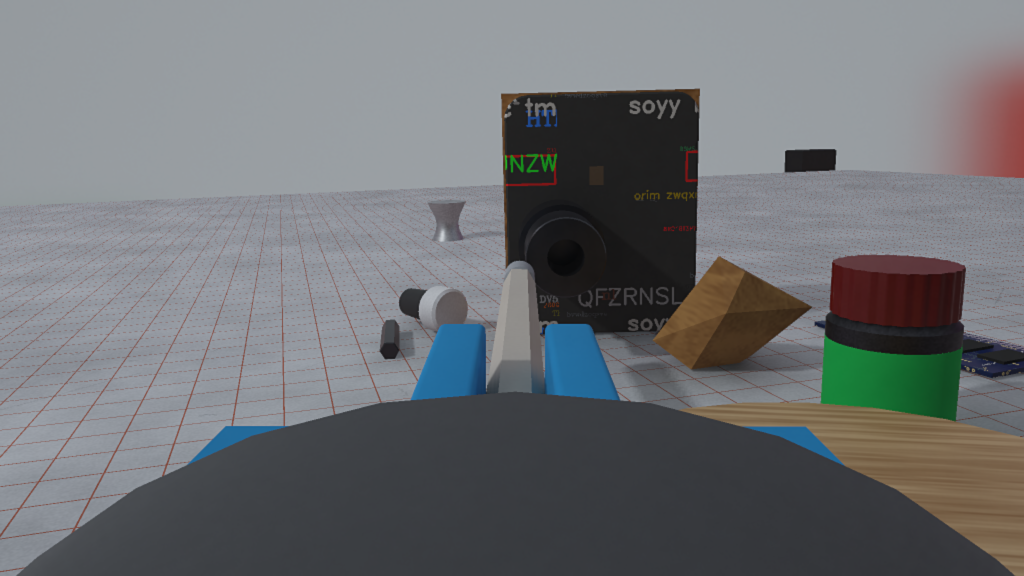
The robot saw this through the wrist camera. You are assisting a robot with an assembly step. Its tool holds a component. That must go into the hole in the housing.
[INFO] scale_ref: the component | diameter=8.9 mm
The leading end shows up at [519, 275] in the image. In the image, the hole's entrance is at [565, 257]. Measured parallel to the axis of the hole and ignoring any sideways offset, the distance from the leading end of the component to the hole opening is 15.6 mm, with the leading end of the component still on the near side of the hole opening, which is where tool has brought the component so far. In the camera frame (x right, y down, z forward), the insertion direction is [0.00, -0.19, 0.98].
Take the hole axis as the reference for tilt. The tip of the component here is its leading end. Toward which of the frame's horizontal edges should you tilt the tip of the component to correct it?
Toward the top edge

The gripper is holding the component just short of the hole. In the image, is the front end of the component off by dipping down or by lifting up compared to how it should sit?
down

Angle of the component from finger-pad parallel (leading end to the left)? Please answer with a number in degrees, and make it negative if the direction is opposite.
-1

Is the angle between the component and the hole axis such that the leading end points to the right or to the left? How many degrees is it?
1 deg right

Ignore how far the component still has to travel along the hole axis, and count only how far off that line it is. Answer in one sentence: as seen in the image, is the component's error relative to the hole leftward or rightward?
Its error is leftward.

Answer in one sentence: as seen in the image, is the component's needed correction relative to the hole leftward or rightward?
Its needed correction is rightward.

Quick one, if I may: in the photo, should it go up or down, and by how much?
Up, 2.7 mm
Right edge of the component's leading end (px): [531, 275]
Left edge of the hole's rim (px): [547, 257]
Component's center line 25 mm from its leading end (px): [519, 289]
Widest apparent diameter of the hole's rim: 38 px
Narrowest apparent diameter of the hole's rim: 37 px
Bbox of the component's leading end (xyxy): [508, 263, 531, 286]
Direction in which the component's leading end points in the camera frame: [0.01, -0.17, 0.99]
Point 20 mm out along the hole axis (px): [570, 268]
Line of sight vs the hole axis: 10 deg
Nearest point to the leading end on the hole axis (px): [569, 266]
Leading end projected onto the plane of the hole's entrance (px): [519, 266]
